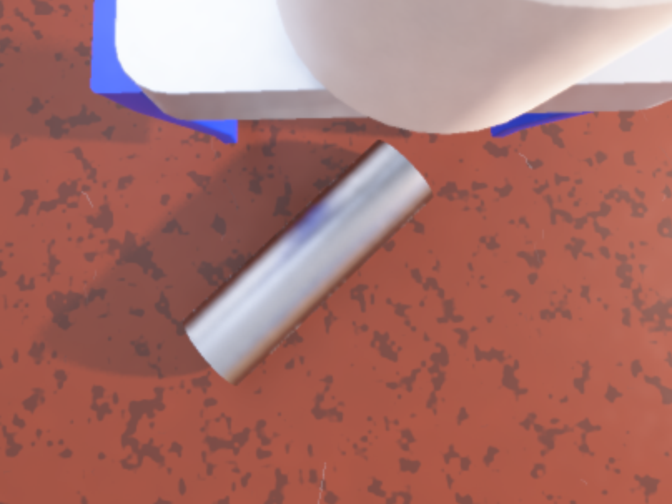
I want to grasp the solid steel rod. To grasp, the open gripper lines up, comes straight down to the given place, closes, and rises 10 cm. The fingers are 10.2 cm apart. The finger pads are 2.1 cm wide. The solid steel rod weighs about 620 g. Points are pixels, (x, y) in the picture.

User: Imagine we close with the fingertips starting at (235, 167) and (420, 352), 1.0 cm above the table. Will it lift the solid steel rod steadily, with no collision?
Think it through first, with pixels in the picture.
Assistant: Way in: clear.
The fingers overlap it by 2.1 cm from their tips.
Width at the pads: 3.1 cm
Once gripped, the pads press on it head-on.
Weight: about 620 g
Center of mass: (310, 257), 0.4 cm horizontally from the middle of where it's gripped
The pads can hold that.
Answer: Yes.
